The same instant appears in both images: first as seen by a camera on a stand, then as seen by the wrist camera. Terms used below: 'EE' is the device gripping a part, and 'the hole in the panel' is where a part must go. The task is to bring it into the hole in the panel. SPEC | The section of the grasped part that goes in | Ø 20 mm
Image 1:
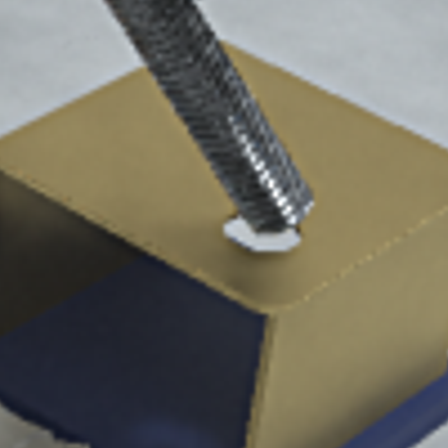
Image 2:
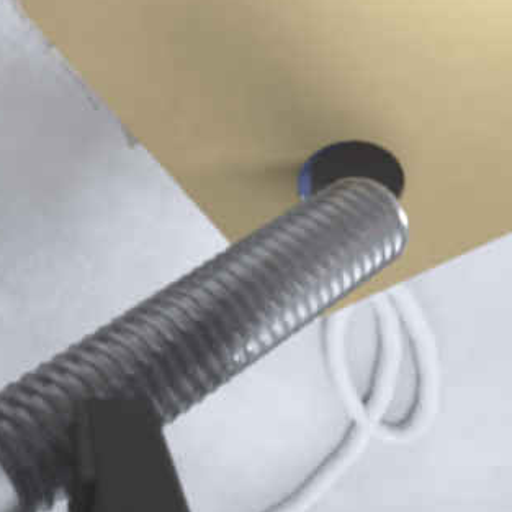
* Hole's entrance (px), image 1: [262, 230]
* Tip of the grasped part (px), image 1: [281, 211]
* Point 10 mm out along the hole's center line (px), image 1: [267, 199]
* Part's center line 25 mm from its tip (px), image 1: [240, 146]
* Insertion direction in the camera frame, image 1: [-0.05, 0.85, 0.52]
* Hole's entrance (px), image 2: [349, 185]
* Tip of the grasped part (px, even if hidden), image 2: [365, 220]
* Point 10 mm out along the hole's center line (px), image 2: [350, 210]
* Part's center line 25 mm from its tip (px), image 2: [287, 272]
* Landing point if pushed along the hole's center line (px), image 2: [364, 199]
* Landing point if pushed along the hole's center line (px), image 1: [277, 236]
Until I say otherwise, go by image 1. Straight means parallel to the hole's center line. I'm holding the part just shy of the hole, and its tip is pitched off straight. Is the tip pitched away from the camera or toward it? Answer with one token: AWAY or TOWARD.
AWAY
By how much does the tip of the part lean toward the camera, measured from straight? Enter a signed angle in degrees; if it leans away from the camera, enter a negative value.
-11.7°
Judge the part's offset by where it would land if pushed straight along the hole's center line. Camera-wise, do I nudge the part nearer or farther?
farther
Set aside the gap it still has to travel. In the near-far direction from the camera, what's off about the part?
It's too near the camera.
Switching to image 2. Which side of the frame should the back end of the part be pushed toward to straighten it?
Right
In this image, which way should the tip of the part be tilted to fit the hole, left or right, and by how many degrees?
Left, 33.5 degrees
